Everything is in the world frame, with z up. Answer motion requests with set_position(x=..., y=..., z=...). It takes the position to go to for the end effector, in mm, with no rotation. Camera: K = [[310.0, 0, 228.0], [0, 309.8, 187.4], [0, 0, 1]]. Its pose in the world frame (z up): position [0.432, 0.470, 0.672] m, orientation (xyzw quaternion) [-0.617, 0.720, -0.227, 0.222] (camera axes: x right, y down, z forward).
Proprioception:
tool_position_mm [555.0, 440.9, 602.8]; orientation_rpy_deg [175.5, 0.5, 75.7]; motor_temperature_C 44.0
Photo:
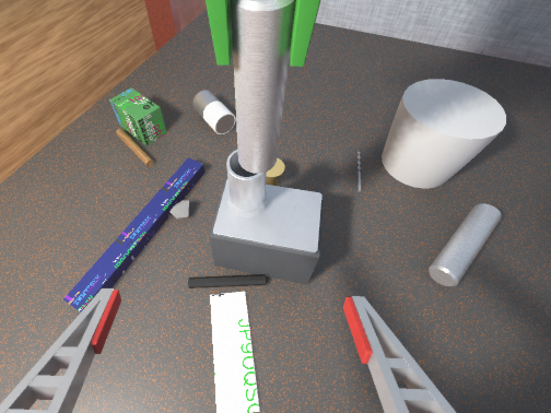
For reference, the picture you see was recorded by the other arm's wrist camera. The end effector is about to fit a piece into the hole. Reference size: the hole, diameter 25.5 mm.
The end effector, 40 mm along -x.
set_position(x=515.0, y=440.9, z=602.8)

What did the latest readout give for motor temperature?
44.0 C

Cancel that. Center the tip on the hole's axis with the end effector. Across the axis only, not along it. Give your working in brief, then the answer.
Now at [555.0, 440.9, 602.8]
Move by [17.8, 3.8, 1.2]
x: 555.0 + 17.8 = 572.8
y: 440.9 + 3.8 = 444.7
z: 602.8 + 1.2 = 604.0
=> set_position(x=572.8, y=444.7, z=604.0)
